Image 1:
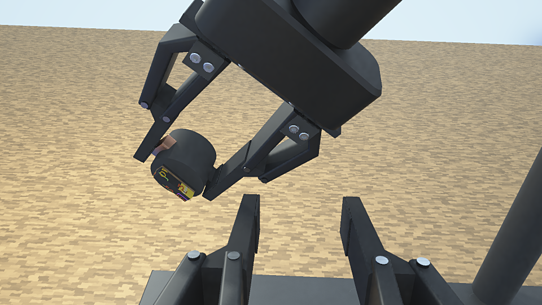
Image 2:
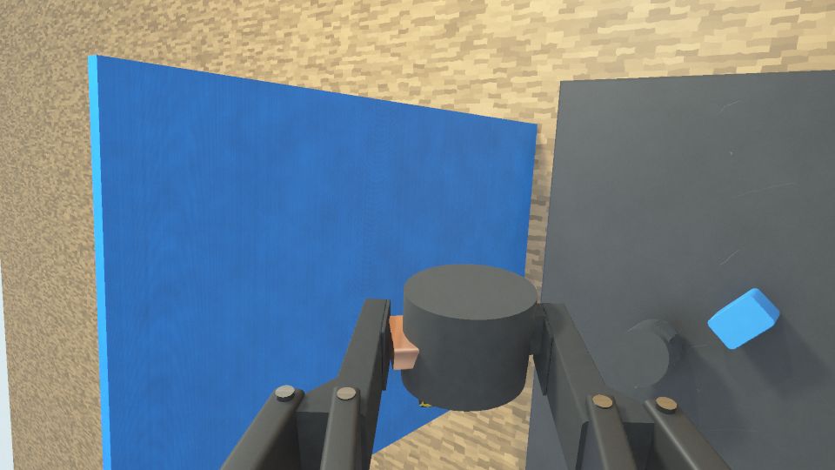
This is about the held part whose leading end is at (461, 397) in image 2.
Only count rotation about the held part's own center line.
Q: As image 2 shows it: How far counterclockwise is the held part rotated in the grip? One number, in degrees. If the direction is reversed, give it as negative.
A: 11

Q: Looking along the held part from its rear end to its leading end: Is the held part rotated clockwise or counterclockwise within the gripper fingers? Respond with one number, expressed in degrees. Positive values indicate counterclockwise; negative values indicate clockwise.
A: 11

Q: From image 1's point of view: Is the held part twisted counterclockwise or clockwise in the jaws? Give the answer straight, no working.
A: Clockwise
